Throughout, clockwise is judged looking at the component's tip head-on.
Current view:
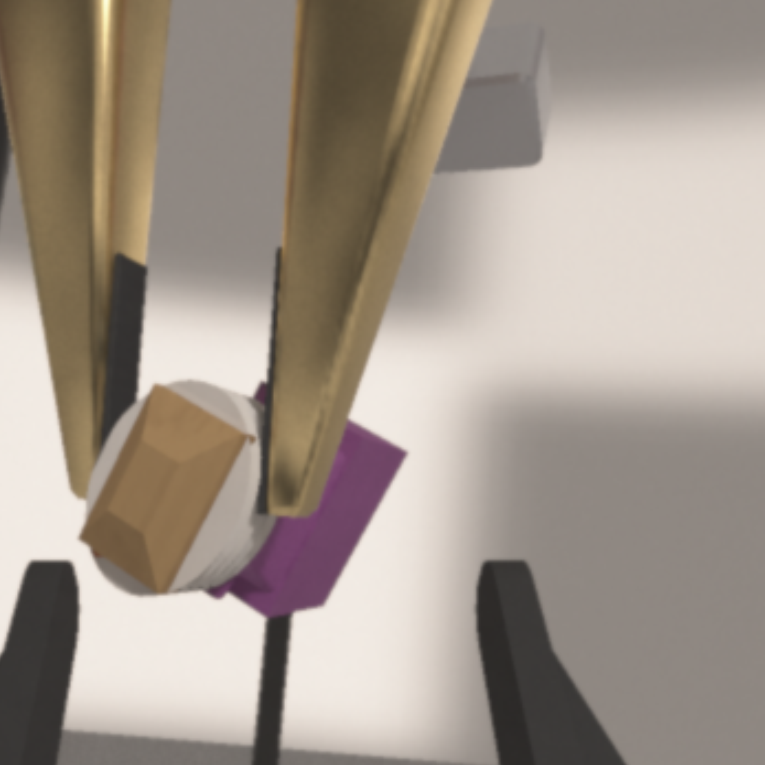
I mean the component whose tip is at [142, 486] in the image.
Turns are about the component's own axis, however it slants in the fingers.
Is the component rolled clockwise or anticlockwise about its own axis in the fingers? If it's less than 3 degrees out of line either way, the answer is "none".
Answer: Clockwise
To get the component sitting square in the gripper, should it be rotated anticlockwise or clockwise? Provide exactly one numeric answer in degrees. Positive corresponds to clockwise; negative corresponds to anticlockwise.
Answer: -25
